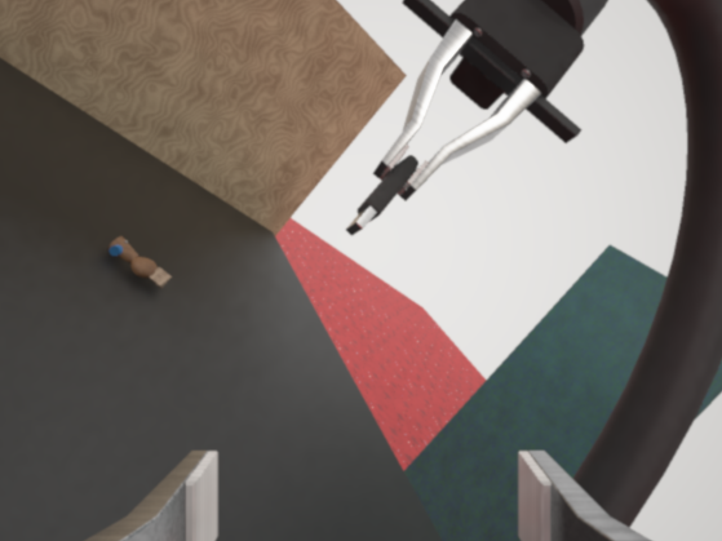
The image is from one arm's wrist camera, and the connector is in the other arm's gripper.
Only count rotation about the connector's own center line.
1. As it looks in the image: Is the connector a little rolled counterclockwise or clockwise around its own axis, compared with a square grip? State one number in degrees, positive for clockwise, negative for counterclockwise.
8.9
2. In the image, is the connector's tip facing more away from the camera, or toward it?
toward
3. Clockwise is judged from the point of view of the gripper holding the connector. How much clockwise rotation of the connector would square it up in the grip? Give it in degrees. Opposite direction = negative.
8.9
